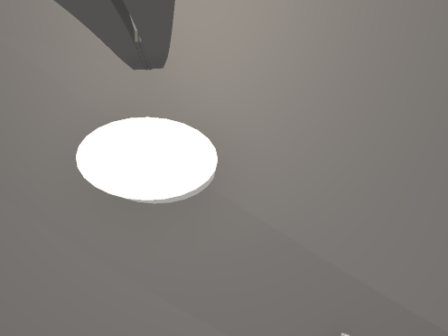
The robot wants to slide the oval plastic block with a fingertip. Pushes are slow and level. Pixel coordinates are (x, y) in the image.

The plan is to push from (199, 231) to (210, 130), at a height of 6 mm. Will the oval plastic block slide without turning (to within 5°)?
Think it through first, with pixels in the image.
In the image, it goes mostly up.
The center of mass is at (151, 163).
The push's line passes right of the center of mass.
Pushing up, right of the center of mass, turns it counterclockwise.
Answer: No.
